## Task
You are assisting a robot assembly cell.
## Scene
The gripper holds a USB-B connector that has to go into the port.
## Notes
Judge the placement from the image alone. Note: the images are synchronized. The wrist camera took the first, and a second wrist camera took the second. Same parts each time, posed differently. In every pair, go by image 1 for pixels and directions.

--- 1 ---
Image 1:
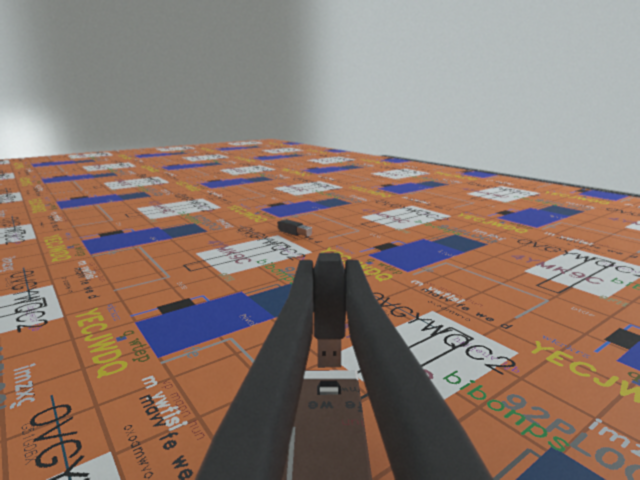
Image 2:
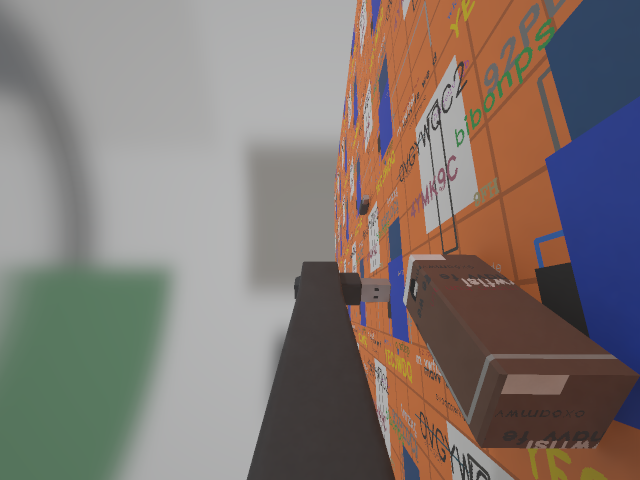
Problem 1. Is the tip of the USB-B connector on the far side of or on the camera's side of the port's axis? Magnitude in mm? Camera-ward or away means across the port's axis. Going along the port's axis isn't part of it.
0.0 mm
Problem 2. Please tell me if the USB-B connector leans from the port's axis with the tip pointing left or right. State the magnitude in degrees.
0°
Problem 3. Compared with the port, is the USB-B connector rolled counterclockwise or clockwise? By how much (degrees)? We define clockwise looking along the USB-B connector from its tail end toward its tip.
0°
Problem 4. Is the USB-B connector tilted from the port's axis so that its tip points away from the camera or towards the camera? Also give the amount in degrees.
0°
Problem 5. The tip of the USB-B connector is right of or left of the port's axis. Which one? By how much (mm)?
0.0 mm
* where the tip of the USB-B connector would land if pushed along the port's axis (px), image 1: [328, 387]

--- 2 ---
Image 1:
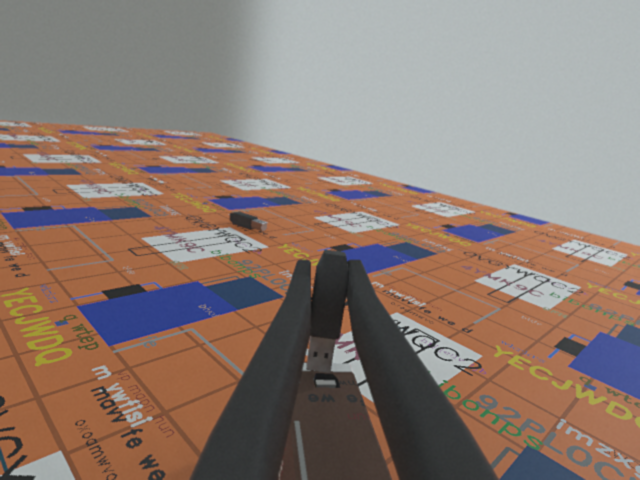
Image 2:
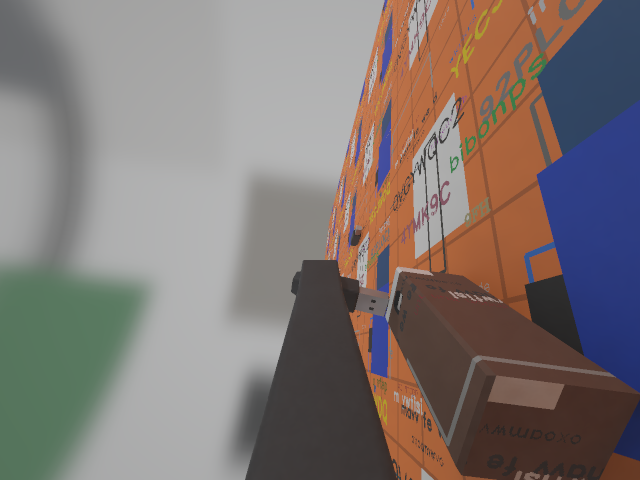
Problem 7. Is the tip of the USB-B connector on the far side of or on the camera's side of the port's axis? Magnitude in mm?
far side, 2.0 mm
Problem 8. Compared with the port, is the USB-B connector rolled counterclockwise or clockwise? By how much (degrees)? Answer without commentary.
clockwise, 8°
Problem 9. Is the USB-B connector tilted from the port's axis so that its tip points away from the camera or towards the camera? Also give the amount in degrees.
towards, 9°
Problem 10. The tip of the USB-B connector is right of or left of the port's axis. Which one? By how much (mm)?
left, 3.3 mm
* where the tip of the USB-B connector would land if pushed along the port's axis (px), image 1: [316, 375]

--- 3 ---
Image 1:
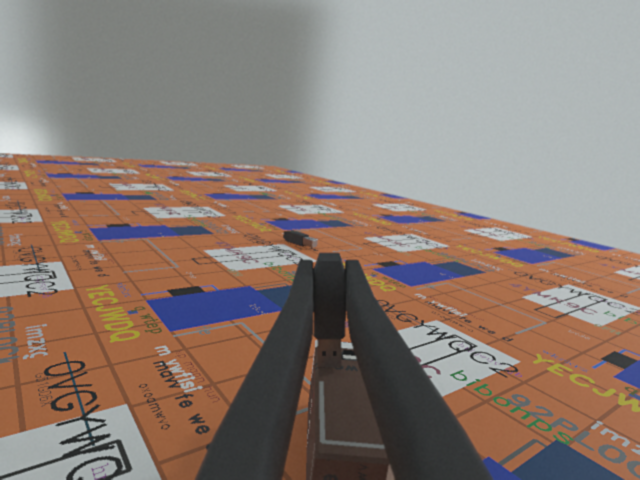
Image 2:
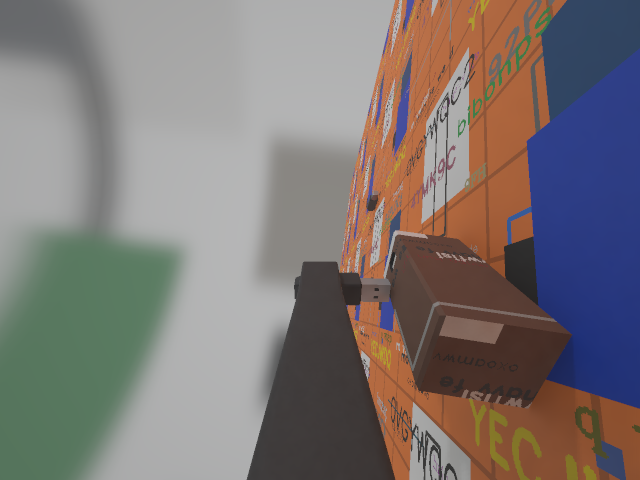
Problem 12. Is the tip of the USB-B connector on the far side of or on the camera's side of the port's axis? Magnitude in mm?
camera's side, 9.5 mm
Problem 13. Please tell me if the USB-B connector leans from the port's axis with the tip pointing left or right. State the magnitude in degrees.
right, 6°
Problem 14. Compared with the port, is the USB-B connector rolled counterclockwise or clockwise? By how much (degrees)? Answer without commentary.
0°
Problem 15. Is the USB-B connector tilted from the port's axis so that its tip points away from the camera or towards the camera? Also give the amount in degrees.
away, 6°
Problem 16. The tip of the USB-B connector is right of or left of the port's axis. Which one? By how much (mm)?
left, 7.8 mm
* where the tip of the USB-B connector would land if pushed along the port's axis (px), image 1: [328, 365]

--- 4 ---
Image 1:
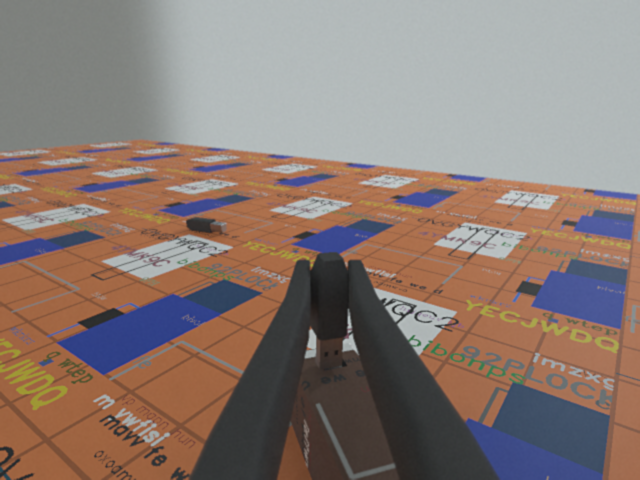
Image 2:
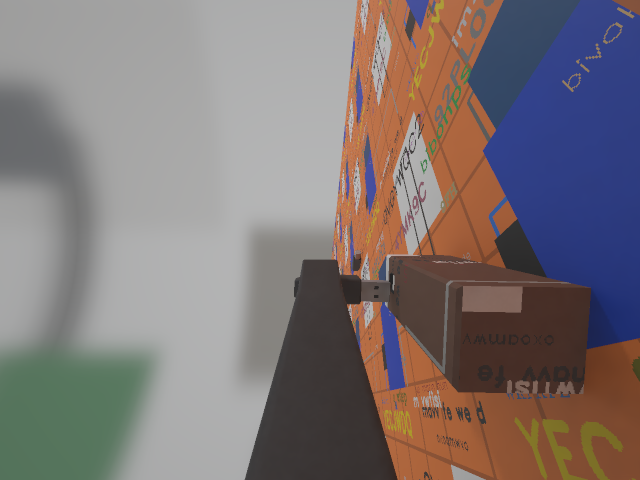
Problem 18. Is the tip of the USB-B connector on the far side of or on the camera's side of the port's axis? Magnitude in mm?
camera's side, 3.0 mm
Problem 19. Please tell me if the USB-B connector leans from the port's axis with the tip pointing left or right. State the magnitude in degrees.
left, 1°
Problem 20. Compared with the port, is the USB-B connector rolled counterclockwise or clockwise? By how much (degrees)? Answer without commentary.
0°
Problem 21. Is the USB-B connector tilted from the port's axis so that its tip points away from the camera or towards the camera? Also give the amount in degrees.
0°
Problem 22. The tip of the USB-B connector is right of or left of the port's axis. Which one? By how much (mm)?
left, 1.8 mm
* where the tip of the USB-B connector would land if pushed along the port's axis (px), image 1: [327, 367]

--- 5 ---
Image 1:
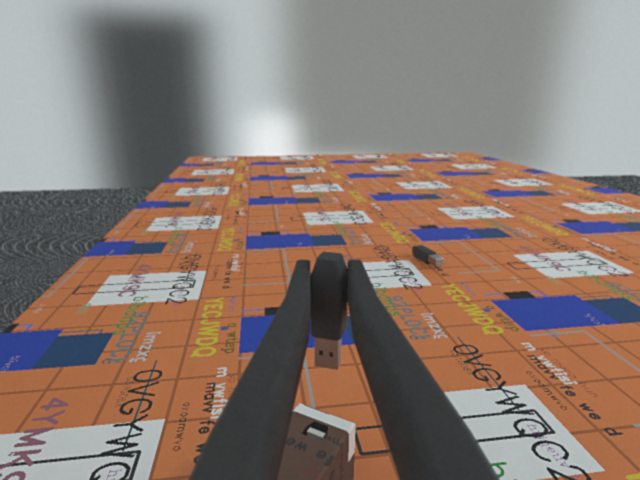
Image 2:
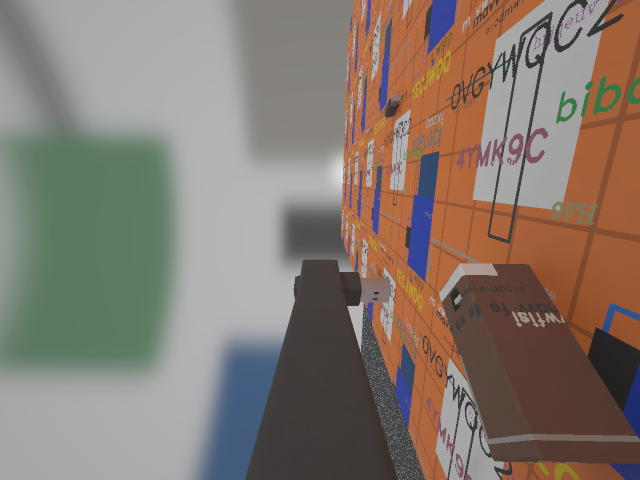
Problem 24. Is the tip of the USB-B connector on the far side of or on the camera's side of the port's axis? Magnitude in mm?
camera's side, 0.2 mm
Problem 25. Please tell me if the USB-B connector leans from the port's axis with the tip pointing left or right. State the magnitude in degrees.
0°
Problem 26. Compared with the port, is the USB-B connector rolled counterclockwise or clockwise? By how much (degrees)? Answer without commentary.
counterclockwise, 11°
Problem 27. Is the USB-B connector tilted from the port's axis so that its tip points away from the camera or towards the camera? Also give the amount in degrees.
towards, 1°
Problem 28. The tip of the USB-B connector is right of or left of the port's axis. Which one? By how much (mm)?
right, 4.4 mm
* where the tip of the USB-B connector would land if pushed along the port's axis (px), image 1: [328, 431]

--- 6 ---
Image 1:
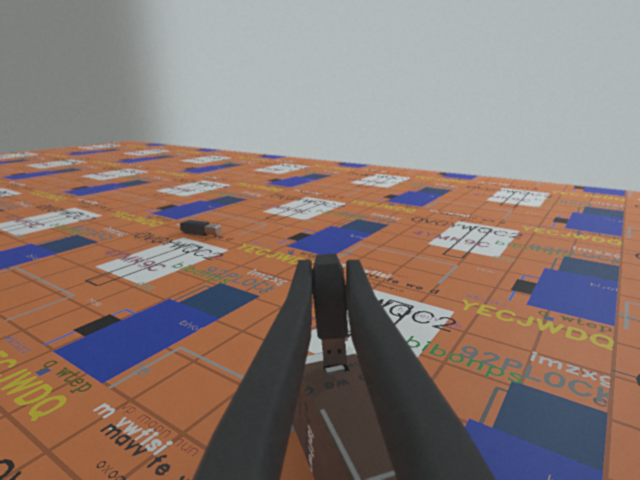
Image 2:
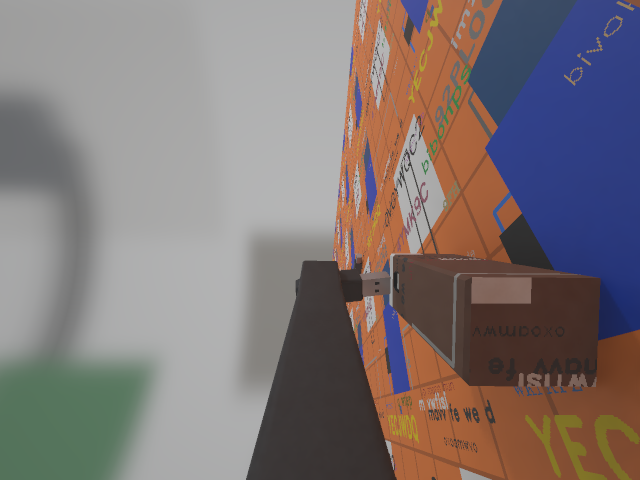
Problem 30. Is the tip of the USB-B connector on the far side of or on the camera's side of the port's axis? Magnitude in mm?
0.0 mm
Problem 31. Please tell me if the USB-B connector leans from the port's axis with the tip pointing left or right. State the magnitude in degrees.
right, 4°
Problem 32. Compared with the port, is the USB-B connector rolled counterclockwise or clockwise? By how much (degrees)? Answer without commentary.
clockwise, 19°
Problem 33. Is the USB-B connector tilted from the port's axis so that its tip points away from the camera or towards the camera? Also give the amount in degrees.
away, 5°
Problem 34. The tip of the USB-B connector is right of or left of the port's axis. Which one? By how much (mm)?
0.0 mm
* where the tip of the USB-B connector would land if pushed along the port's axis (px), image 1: [335, 366]
